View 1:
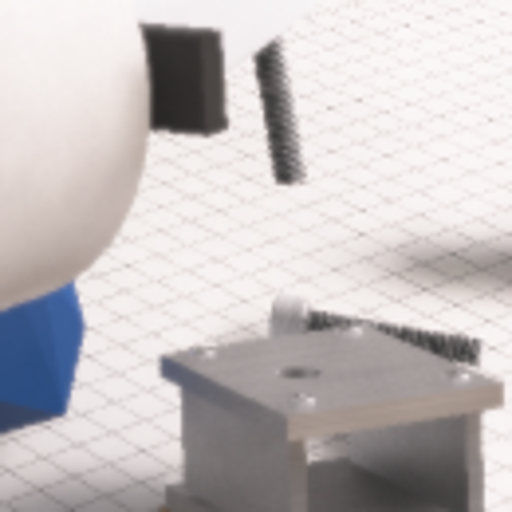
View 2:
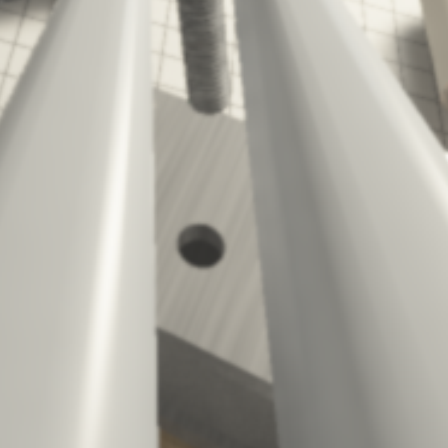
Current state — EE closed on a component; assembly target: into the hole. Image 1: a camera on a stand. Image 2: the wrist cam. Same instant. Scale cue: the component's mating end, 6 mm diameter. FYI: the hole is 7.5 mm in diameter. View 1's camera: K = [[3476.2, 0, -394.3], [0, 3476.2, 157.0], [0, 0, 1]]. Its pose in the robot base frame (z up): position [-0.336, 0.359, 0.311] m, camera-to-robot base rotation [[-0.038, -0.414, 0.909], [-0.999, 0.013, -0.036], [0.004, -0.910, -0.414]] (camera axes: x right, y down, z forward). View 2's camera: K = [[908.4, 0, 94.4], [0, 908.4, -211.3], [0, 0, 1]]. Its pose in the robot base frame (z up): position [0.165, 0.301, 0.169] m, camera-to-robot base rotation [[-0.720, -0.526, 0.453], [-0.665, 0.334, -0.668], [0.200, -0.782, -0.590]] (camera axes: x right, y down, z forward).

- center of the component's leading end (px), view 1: (291,181)
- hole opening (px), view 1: (298,373)
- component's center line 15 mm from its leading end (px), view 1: (276,94)
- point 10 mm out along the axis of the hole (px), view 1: (297,315)
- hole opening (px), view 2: (200,245)
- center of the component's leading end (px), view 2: (209,97)
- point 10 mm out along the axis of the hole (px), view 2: (203,204)
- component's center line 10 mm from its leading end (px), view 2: (204,49)
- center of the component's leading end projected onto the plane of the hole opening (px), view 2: (199,246)
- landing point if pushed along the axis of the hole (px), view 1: (297,373)

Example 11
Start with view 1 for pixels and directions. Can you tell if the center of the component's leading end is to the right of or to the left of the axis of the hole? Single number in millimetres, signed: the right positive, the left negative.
-0.2

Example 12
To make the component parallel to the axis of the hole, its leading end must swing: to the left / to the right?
left

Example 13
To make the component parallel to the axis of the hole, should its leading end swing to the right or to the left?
left

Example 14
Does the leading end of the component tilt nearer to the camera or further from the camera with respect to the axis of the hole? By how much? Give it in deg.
0.4° nearer

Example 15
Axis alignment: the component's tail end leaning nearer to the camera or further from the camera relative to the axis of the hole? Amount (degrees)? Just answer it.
0.4° further
